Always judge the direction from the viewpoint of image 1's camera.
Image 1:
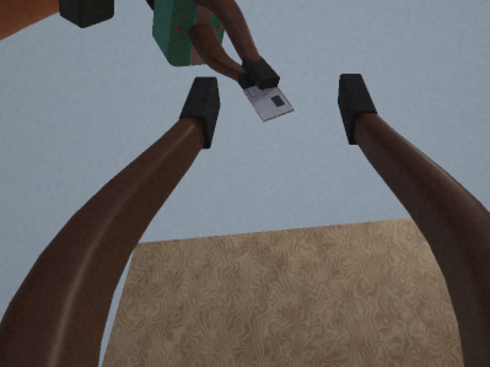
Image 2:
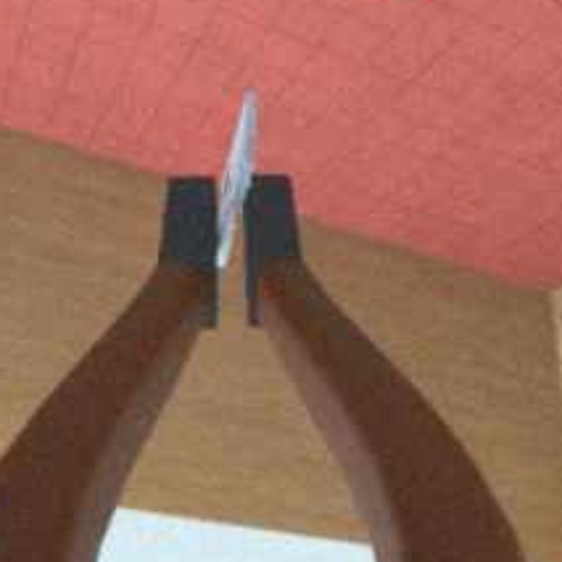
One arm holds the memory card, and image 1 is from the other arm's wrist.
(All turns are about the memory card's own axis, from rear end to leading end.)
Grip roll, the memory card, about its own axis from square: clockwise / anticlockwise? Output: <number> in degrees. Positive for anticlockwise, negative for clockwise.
+15
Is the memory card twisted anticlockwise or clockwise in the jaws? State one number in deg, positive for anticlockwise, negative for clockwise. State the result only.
+15
